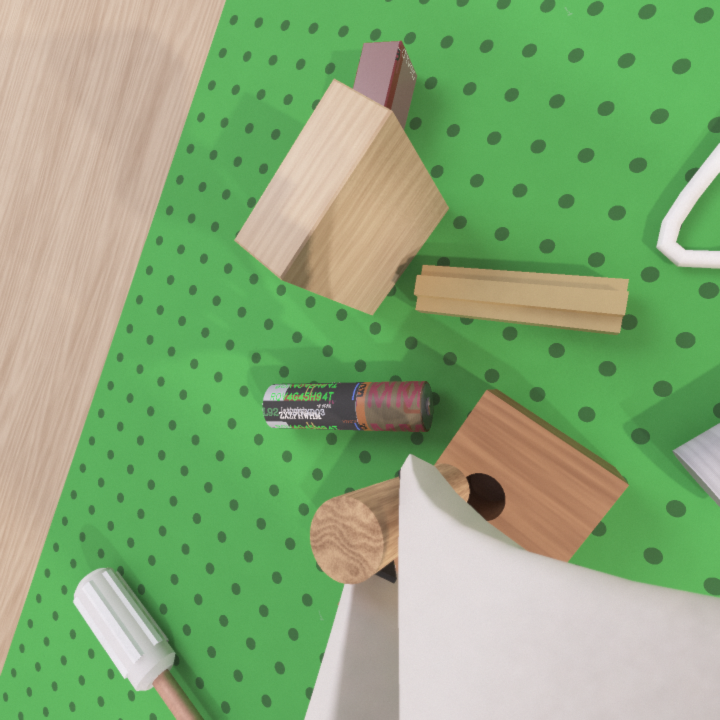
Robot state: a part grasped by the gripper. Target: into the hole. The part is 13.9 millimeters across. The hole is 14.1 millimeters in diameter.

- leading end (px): [444, 488]
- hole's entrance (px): [480, 497]
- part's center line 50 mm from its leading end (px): [369, 526]
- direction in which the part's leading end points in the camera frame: [0.45, 0.12, 0.88]
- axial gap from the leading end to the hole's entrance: 10 mm
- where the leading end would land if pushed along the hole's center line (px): [452, 481]
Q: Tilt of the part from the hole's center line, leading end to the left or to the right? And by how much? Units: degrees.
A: right, 3 degrees
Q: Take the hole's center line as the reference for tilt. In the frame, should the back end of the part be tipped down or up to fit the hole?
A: down
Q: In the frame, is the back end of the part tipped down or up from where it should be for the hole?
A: up
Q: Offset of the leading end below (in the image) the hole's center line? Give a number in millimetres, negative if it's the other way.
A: -4
